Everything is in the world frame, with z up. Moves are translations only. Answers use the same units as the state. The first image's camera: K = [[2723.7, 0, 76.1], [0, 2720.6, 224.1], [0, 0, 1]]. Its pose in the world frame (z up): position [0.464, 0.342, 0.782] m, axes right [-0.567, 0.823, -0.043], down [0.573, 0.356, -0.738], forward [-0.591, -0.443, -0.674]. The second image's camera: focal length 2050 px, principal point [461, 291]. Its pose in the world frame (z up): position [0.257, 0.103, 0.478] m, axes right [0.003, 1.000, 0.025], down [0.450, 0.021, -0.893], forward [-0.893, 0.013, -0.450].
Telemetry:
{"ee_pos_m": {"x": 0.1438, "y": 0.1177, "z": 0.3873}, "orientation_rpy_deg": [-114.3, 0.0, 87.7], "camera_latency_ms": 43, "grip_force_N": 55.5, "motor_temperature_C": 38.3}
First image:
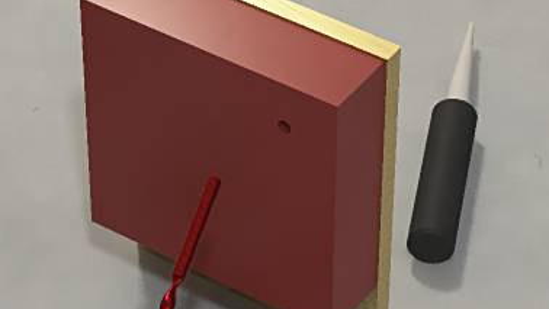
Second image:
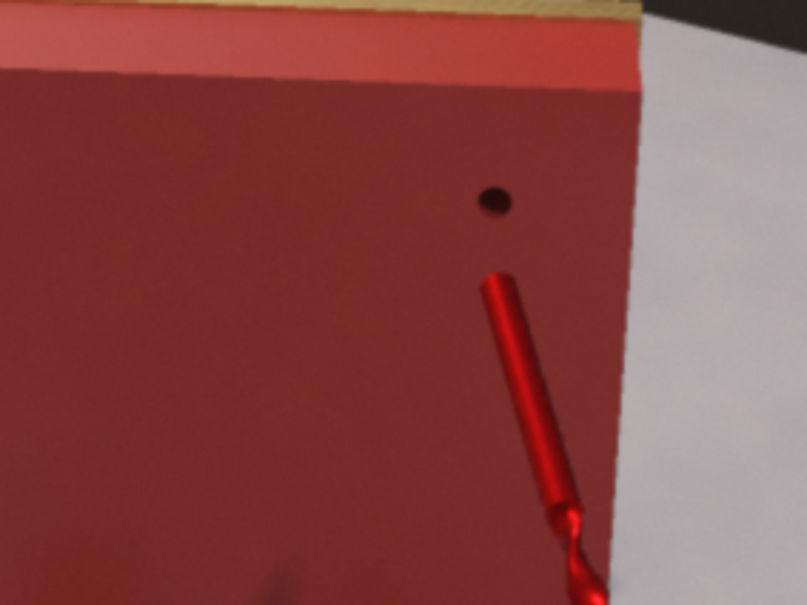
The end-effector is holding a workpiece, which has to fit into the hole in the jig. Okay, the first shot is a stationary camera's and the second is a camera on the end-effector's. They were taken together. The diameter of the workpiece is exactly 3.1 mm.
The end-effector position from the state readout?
{"x": 0.1438, "y": 0.1177, "z": 0.3873}

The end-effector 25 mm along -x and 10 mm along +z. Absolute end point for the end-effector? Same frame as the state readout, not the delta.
{"x": 0.1188, "y": 0.1177, "z": 0.3973}

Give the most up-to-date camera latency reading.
43 ms

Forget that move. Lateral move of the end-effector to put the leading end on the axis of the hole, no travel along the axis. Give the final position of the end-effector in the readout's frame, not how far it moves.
{"x": 0.1438, "y": 0.1170, "z": 0.3824}
